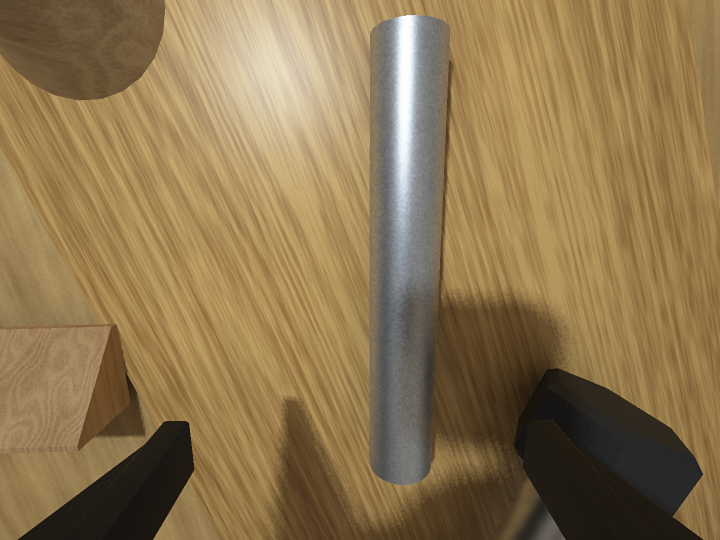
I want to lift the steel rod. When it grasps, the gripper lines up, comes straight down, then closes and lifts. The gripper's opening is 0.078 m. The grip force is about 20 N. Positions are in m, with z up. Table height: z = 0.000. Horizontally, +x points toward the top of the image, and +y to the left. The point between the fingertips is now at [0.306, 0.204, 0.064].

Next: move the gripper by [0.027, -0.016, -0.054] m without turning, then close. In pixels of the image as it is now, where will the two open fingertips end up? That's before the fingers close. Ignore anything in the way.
[295, 278] and [507, 277]

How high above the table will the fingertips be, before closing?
0.010 m

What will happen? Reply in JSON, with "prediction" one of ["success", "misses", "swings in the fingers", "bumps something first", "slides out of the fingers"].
{"prediction": "success"}
